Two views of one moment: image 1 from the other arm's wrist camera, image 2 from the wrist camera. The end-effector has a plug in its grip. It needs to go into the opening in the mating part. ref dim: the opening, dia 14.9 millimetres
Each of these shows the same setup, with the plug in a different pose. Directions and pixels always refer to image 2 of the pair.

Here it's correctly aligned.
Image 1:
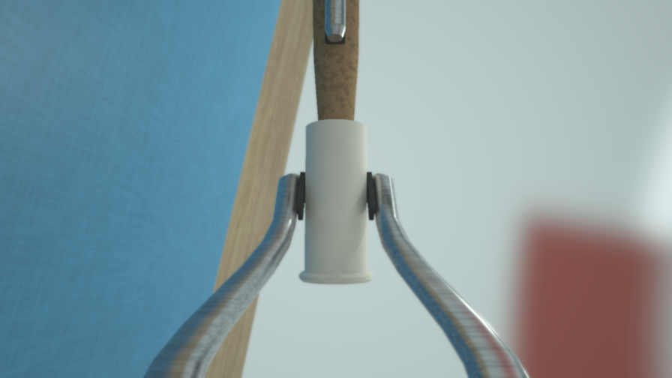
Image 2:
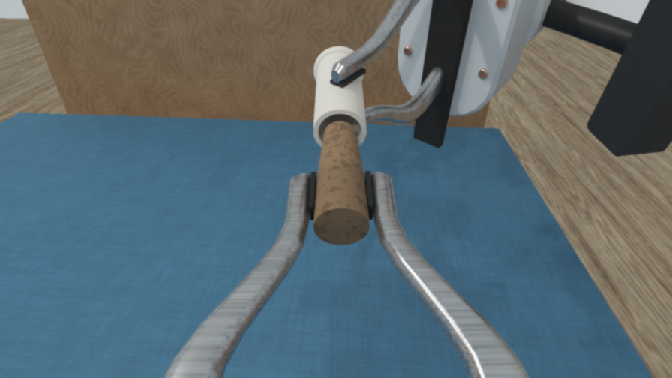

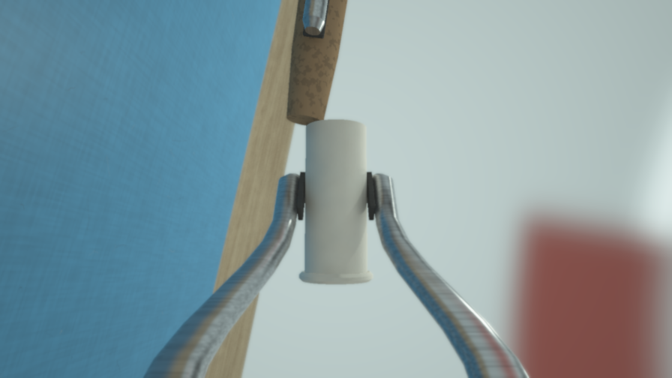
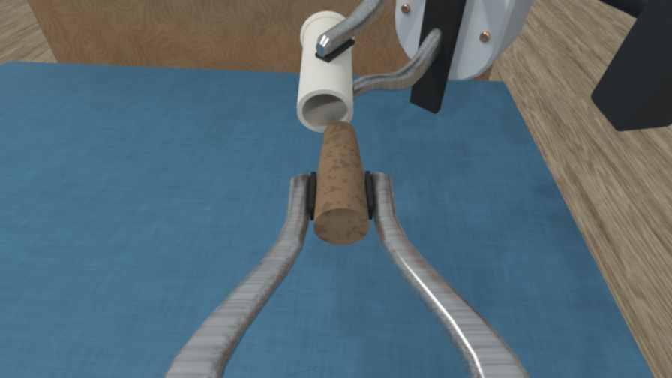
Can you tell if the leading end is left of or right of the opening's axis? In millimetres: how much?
5.0 mm right
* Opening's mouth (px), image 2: (325, 112)

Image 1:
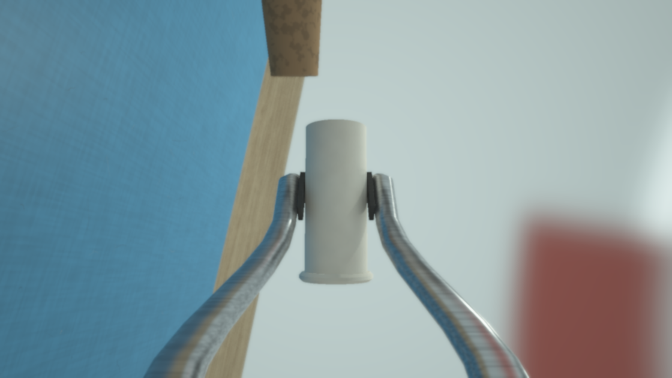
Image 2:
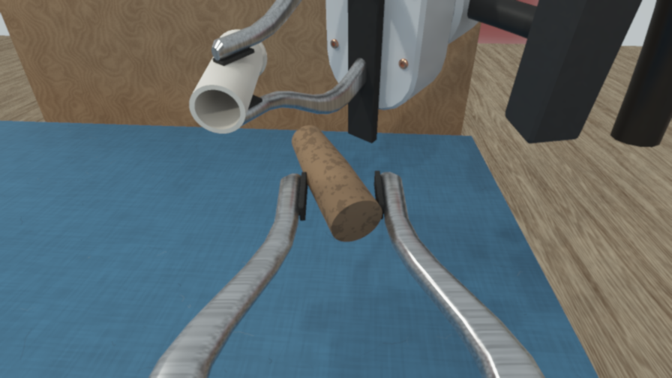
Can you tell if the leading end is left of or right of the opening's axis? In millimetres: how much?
30.7 mm right
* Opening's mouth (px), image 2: (217, 110)

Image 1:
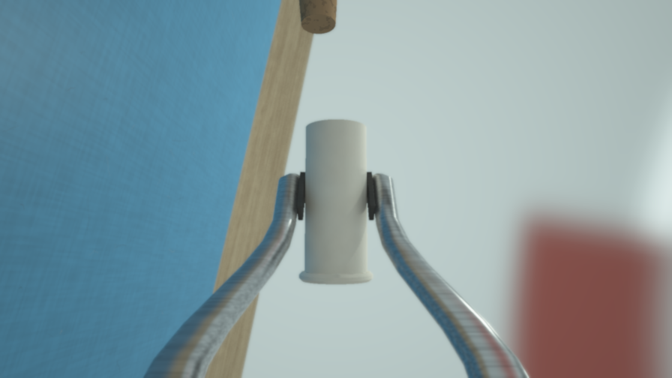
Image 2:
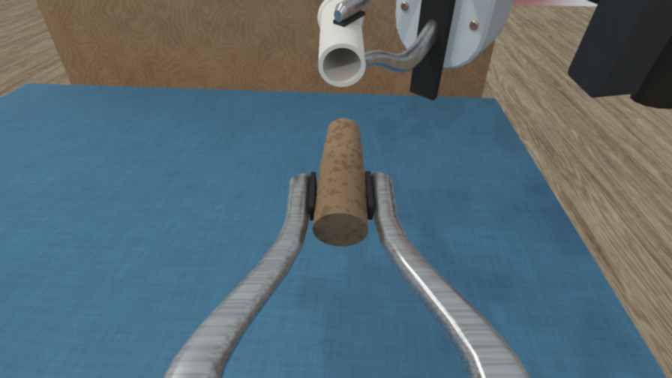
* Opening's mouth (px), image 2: (341, 66)
